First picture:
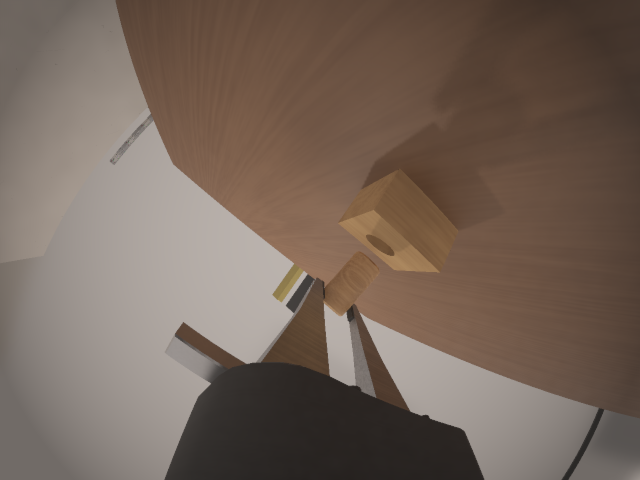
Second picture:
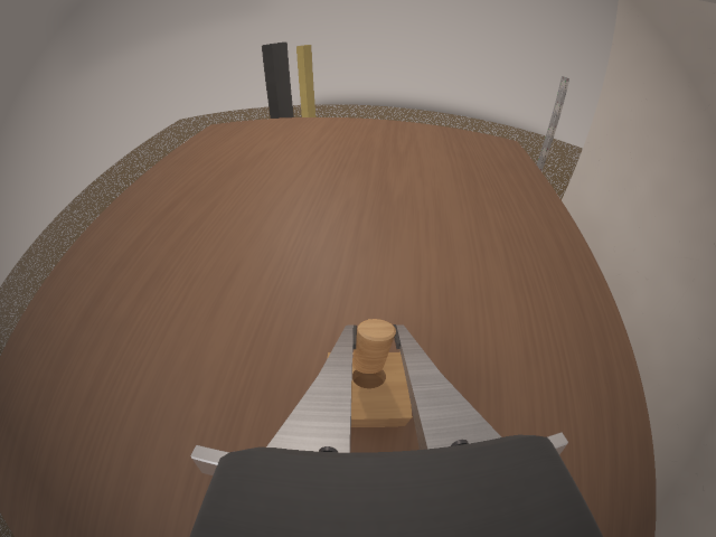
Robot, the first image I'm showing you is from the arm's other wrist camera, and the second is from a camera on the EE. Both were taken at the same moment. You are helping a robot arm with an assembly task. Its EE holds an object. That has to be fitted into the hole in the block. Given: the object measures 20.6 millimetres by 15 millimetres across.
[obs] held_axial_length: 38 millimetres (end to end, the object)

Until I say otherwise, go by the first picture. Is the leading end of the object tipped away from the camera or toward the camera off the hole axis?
Toward

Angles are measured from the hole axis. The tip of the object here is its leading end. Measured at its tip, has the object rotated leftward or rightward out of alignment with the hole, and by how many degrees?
Rightward, 8°

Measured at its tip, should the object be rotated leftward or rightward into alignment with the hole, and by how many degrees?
Leftward, 8°

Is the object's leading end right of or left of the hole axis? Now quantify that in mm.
Left, 1 mm

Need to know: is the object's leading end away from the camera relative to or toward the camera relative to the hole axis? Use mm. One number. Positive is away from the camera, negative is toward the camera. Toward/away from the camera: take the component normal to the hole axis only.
4

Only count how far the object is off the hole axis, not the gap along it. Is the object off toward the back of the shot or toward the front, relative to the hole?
Toward the back
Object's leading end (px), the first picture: (369, 261)
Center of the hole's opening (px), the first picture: (380, 245)
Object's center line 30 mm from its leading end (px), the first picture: (337, 297)
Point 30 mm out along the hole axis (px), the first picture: (355, 286)
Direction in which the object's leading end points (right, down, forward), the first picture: [0.67, -0.73, 0.14]
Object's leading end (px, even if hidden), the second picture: (367, 364)
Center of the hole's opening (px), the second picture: (369, 376)
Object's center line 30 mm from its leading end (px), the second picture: (375, 337)
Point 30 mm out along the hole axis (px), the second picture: (370, 358)
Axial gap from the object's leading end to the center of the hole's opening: 11 mm
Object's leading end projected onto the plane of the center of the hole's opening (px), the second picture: (367, 370)
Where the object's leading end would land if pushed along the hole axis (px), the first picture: (377, 246)
